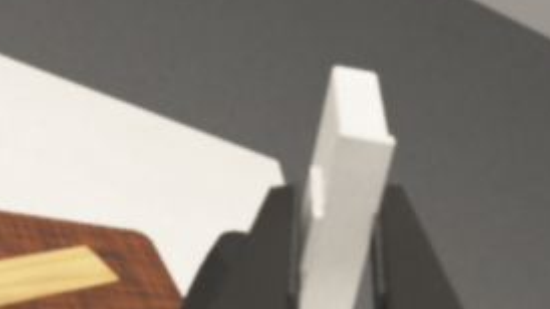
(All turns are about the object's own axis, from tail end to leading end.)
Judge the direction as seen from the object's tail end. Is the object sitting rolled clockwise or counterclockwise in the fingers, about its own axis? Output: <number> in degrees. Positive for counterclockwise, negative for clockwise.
-12
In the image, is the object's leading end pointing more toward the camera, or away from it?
Away
